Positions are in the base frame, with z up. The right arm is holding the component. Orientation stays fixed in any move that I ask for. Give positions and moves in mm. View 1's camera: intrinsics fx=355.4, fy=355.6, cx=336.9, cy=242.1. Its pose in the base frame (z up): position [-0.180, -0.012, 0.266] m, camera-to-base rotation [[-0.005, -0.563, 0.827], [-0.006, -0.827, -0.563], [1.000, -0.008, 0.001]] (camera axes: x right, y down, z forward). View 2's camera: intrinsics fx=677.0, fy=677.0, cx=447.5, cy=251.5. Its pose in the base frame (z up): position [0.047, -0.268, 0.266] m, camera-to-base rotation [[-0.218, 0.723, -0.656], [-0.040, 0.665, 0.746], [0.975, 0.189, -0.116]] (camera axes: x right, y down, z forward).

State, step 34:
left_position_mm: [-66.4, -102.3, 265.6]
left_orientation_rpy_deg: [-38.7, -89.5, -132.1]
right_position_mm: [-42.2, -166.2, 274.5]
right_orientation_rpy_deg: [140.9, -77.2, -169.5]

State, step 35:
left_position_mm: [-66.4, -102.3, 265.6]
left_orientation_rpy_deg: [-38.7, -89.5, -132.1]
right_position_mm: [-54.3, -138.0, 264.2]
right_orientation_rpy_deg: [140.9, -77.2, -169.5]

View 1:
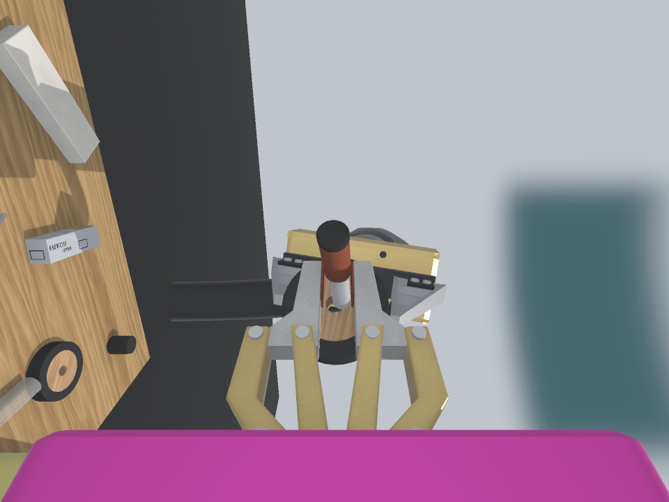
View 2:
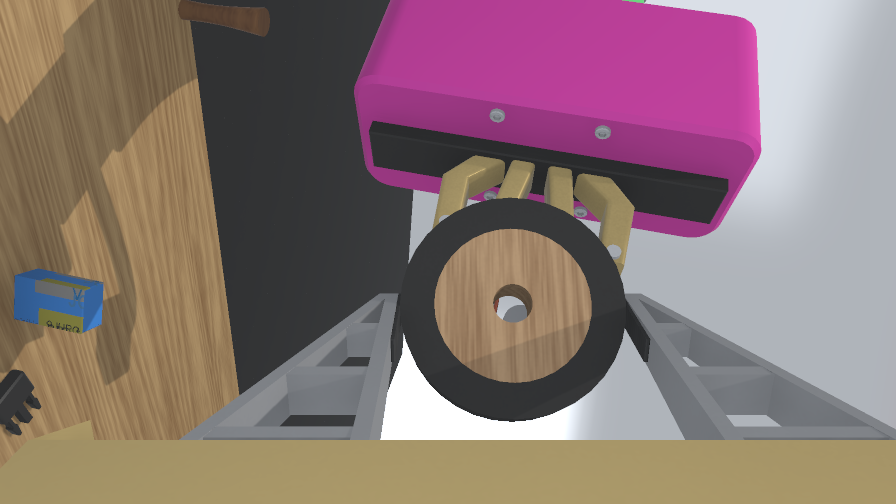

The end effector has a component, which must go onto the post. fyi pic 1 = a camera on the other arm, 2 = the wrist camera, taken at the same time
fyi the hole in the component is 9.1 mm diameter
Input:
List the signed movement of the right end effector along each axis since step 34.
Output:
[-12.1, 28.2, -10.3]
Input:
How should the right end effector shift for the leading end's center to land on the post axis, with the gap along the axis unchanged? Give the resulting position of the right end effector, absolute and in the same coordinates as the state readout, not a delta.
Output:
[-53.3, -137.3, 267.5]
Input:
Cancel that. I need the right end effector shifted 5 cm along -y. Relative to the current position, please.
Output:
[0.0, -50.0, 0.0]
